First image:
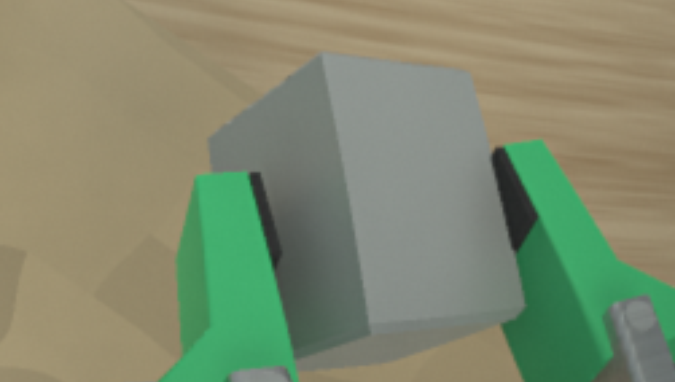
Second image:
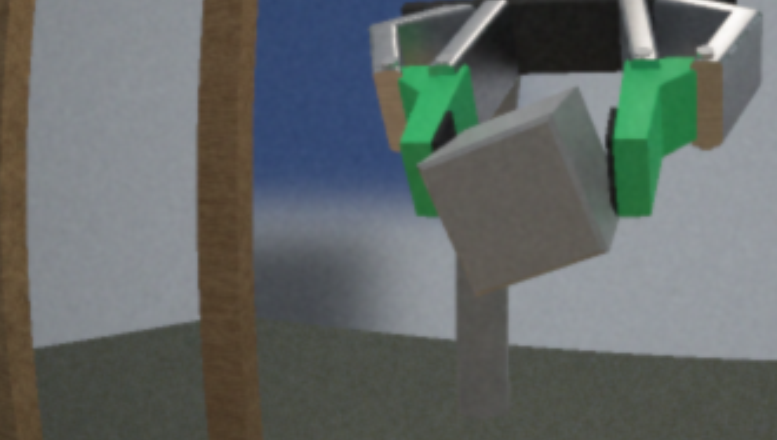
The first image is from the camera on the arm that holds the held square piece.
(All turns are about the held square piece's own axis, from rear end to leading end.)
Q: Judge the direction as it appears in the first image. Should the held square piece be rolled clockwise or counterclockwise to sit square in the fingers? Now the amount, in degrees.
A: 20 degrees counterclockwise
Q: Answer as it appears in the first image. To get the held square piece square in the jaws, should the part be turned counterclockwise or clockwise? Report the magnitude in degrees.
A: 20 degrees counterclockwise
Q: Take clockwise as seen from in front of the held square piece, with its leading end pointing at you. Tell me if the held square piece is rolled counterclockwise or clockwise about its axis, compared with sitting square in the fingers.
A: counterclockwise
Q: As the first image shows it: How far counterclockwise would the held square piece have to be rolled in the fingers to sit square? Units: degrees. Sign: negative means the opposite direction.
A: 20
